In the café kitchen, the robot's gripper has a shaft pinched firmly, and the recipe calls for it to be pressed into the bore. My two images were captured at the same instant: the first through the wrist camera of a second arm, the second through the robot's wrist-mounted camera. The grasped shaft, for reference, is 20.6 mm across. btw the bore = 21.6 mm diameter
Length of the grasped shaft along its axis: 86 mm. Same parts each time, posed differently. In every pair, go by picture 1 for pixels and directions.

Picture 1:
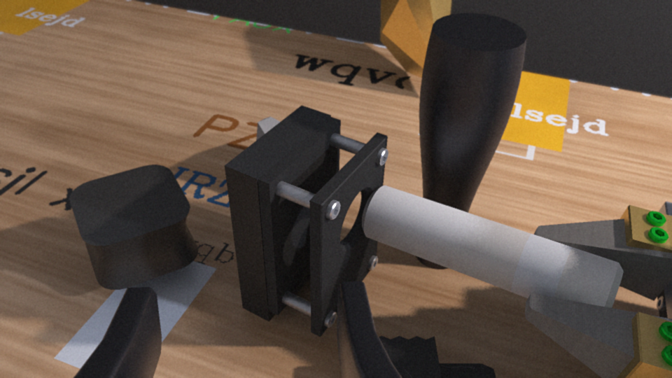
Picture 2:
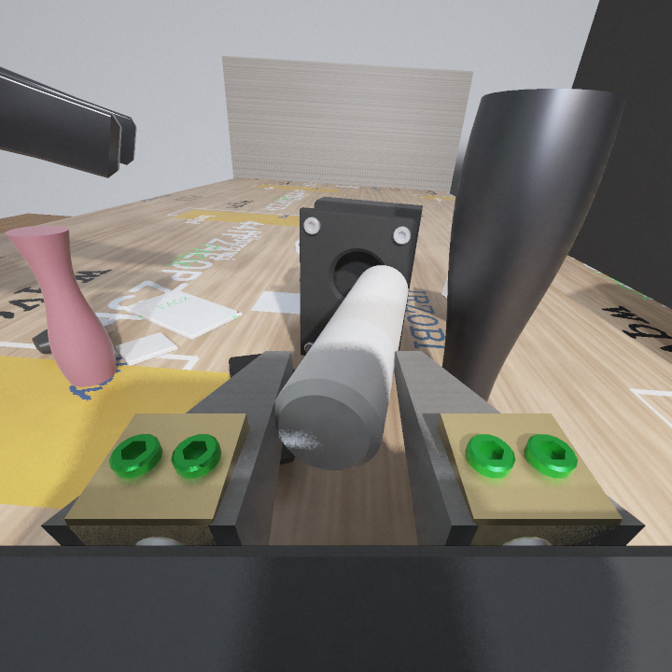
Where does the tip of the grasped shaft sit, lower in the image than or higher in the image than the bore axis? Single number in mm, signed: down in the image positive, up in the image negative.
-5
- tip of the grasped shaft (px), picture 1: [372, 210]
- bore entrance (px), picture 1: [357, 219]
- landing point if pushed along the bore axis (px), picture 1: [370, 209]

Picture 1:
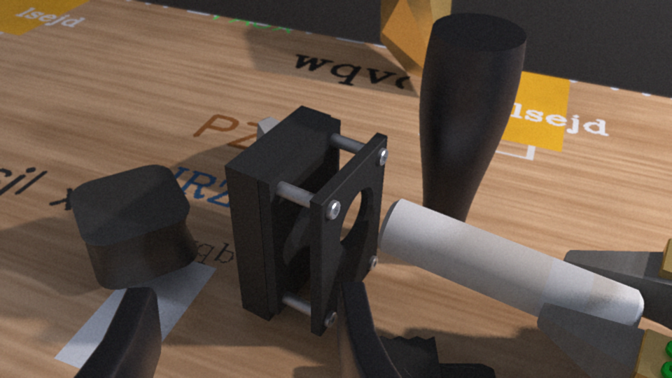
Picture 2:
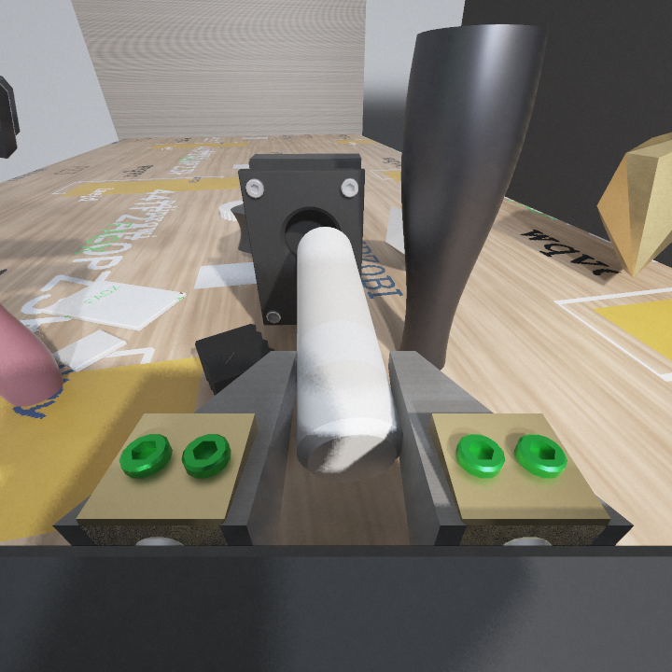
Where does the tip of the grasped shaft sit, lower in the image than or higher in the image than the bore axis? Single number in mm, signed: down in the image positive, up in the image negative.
-3
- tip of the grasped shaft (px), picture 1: [387, 223]
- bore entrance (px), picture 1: [357, 219]
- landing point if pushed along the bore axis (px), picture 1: [364, 213]
